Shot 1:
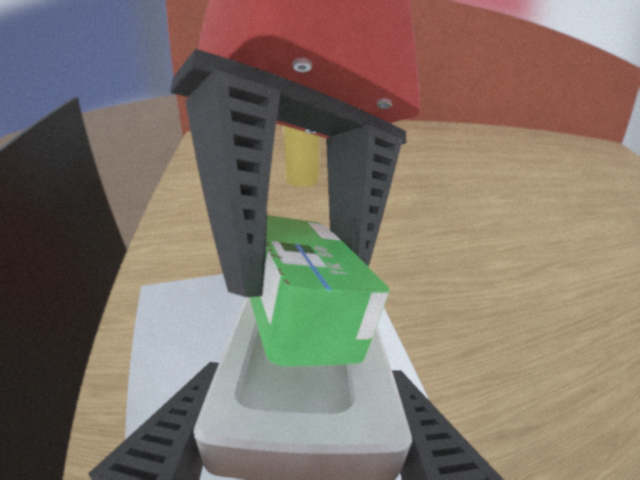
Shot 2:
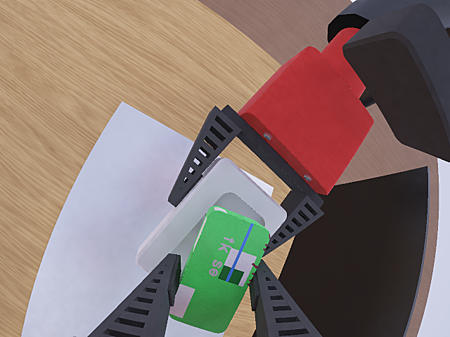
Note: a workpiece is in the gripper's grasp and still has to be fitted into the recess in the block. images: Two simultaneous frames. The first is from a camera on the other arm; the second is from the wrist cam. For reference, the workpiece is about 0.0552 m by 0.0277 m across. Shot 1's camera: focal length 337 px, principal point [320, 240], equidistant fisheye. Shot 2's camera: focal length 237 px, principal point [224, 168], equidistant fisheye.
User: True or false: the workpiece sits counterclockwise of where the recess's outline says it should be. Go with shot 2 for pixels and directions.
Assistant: True.
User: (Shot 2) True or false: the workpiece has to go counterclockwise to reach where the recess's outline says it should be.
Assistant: False.
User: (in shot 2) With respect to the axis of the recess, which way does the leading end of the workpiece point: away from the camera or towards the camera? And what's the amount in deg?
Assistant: away, 9°
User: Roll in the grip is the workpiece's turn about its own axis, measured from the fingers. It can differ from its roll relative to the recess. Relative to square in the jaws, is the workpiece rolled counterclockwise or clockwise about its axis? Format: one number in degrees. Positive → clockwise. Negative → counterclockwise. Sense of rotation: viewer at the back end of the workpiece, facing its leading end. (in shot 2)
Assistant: +19
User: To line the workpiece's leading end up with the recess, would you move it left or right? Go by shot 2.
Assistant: right
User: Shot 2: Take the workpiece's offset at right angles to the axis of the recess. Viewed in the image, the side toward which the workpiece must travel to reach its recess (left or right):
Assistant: Right
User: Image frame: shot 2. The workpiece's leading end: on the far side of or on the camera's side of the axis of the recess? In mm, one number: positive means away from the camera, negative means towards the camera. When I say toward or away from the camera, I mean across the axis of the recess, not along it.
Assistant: +3.2
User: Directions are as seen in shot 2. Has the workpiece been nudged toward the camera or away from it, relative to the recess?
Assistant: Away from it
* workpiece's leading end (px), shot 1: [294, 309]
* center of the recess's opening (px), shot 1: [298, 346]
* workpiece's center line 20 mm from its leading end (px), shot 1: [308, 251]
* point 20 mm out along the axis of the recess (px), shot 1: [299, 291]
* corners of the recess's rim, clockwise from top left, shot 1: [261, 302], [341, 305], [357, 413], [230, 407]
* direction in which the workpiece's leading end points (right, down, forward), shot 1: [-0.23, 0.93, 0.29]
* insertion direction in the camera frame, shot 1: [-0.05, 0.96, 0.29]
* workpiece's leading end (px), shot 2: [215, 262]
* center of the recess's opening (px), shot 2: [214, 246]
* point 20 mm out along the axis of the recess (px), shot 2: [221, 262]
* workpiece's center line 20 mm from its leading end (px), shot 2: [217, 276]
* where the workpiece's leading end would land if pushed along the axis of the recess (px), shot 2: [212, 252]
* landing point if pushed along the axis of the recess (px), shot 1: [293, 340]
